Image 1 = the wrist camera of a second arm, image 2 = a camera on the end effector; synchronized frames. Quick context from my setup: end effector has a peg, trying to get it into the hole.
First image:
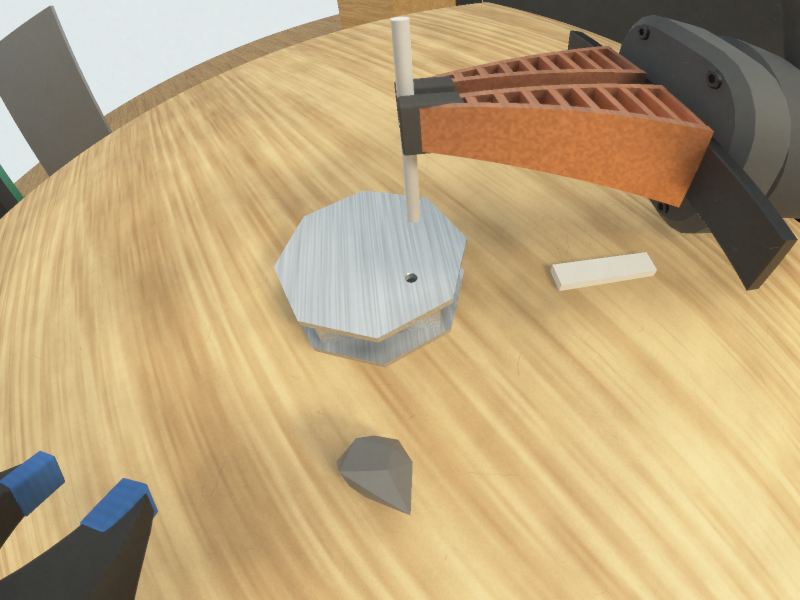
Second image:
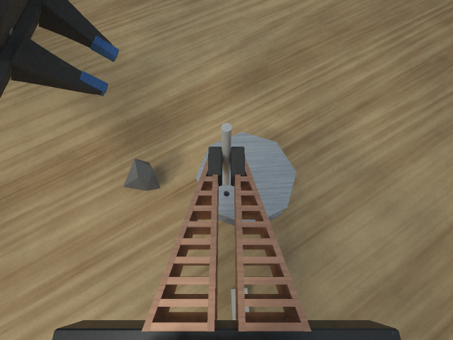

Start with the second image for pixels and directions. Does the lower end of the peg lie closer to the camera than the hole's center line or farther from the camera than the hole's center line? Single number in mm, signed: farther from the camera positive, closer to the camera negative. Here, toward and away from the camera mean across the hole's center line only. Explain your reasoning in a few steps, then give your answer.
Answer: The second image: tip at [226, 182], hole at [226, 193]
The first image: tip at [413, 218], hole at [411, 277]
Let g be the gap along the axis, d the offset away from the second image's camera, and s the offset to the right in the second image
s ≈ -0.1 mm
In the second image it looks 7.3 mm out along the axis: 0.31 g + 0.95 d = 7.3
In the first image it looks 18.8 mm out along the axis: 0.62 g - 0.01 d + 0.78 s = 18.8
Solving: g = 30.4 mm, d = -2.2 mm
Final answer: -2.2
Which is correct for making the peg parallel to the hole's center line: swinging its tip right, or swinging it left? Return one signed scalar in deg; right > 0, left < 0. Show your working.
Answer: Tip at [226, 182]
50 mm back along its center line: [226, 143]
If it were straight, that would be at [226, 142]
The difference has a component of 0.0 px right
At about 2.22 px/mm, that's 0.0 / 2.22 = 0.0 mm
Its tail end leans asin(0.0 / 50) = 0° that way
Final answer: 0
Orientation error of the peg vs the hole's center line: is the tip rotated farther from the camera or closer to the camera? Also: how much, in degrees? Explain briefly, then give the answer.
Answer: If it were straight, the peg would be seen about 21° from end-on
It's seen about 20° from end-on
Its tail end leans 21 - 20 = 1° closer to the camera, so its tip points farther from the camera
Final answer: Farther, 1°
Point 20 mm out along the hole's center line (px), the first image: [408, 241]
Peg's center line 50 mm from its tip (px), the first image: [403, 67]
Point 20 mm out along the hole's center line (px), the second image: [226, 184]
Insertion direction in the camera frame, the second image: [0.00, 0.41, 0.91]
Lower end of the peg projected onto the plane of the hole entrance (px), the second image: [226, 196]
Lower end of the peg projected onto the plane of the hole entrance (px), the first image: [417, 277]
